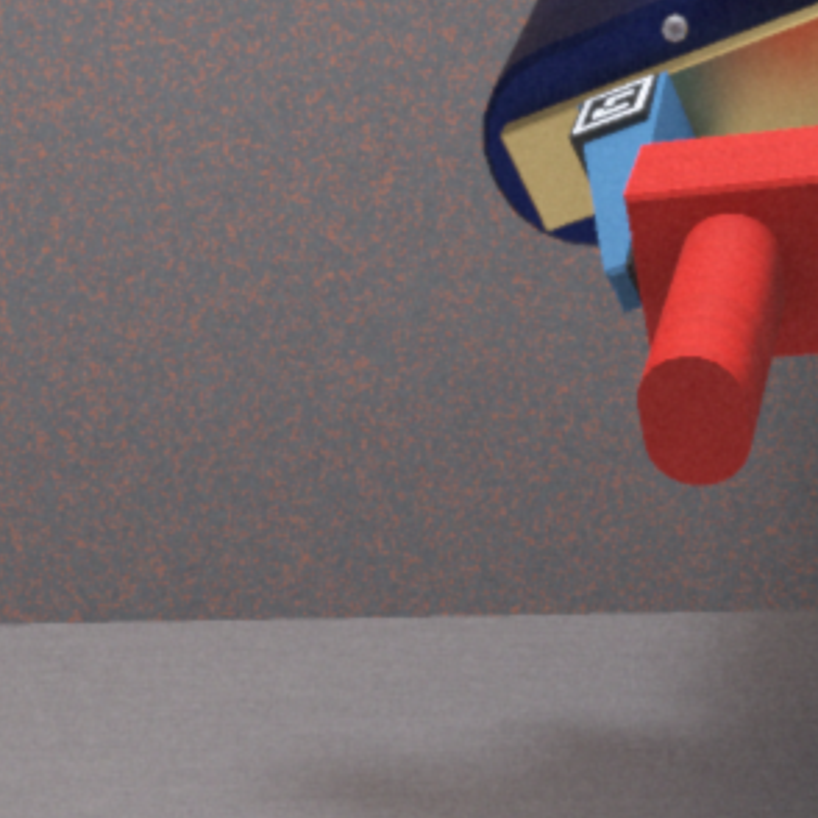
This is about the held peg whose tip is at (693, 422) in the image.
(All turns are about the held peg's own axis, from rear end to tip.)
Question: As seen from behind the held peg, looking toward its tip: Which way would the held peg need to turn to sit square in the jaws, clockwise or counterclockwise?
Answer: clockwise

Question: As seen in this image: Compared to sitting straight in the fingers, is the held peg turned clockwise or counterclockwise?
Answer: clockwise

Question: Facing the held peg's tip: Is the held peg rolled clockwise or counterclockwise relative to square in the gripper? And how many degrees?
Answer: clockwise, 14 deg

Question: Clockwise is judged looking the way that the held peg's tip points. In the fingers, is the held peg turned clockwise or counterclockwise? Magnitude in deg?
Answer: counterclockwise, 14 deg
